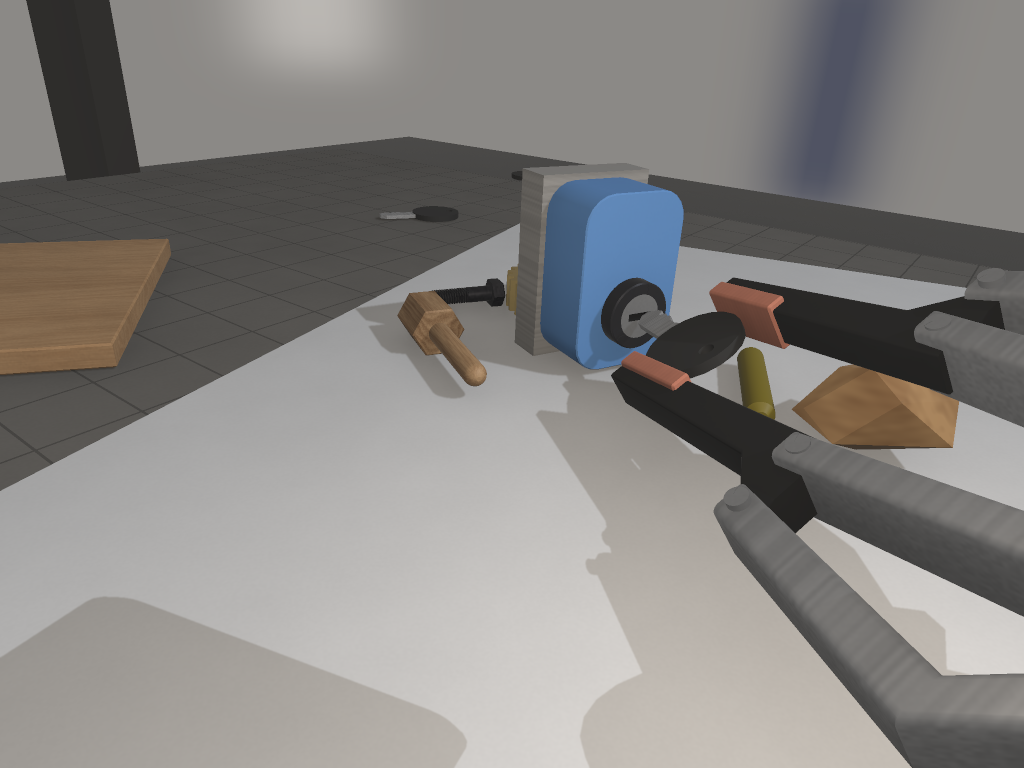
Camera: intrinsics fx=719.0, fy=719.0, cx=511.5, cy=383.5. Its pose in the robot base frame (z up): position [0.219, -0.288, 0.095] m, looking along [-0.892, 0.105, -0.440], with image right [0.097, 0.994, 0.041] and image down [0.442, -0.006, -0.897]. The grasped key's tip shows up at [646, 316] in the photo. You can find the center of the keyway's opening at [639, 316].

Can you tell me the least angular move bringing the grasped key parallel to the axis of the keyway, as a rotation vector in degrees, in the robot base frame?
[-3, 7, 16]

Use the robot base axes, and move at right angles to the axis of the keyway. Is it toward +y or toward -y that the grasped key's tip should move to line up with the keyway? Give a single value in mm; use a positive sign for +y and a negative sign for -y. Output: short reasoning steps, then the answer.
Move toward the bottom of the picture ≈ 0.9 mm, along [0.19, -0.45, -0.87]
Move away from the viewer ≈ 0.0 mm, along [-0.35, 0.80, -0.49]
y: 0.9 × -0.45 + 0.0 × 0.8 = -0.4 mm
Answer: -0.4

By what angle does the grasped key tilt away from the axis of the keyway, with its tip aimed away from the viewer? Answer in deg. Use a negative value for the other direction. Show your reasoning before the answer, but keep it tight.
If it were straight, the grasped key would be seen about 45° from end-on
It's seen about 27° from end-on
Its back end leans 45 - 27 = 18° toward the viewer, so its tip points away from the viewer
Answer: +18

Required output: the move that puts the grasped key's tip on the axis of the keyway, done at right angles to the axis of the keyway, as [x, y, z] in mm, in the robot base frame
[0.2, -0.4, -0.8]

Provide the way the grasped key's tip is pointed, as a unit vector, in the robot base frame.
[-0.98, -0.12, -0.12]

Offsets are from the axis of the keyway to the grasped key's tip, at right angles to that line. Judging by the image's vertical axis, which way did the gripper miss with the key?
Up

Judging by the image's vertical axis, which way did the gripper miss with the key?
Up

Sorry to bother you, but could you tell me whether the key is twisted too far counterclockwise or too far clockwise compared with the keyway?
Counterclockwise

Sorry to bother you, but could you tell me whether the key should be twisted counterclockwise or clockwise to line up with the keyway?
Clockwise

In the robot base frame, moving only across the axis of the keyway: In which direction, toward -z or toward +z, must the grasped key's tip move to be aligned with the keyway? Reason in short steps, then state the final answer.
Move toward the bottom of the picture ≈ 0.9 mm, along [0.19, -0.45, -0.87]
Move away from the viewer ≈ 0.0 mm, along [-0.35, 0.80, -0.49]
z: 0.9 × -0.87 + 0.0 × -0.49 = -0.8 mm
Answer: -z

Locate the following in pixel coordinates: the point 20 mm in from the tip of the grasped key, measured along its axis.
[675, 334]

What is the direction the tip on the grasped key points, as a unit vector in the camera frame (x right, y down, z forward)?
[-0.22, -0.33, 0.92]

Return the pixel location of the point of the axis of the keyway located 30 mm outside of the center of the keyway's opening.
[709, 353]

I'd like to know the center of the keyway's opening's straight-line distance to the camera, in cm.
21.9 cm

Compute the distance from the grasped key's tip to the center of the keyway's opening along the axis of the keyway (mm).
2.5

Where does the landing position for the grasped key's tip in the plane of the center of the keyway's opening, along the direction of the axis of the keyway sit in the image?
[640, 313]
